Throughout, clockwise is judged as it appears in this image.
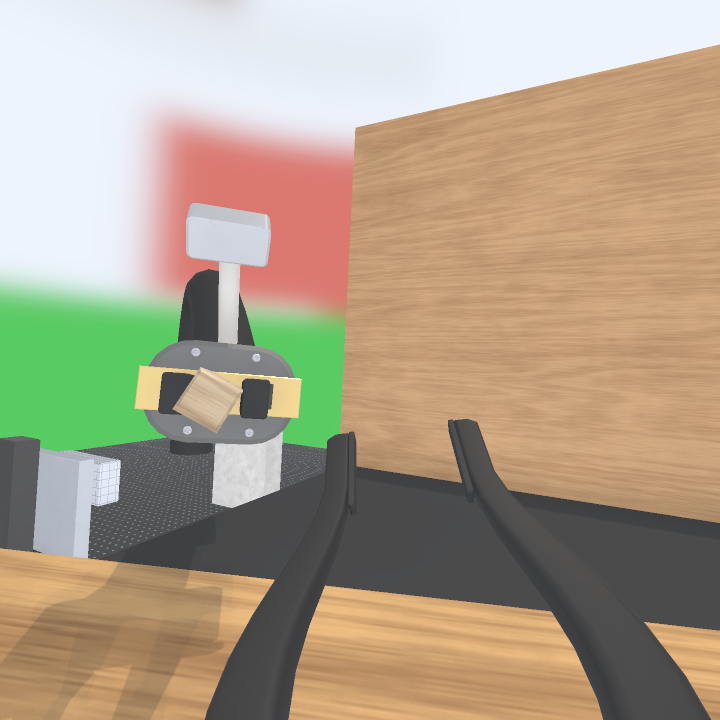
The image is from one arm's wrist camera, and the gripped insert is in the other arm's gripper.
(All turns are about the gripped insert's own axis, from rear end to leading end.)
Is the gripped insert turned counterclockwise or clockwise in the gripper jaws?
clockwise
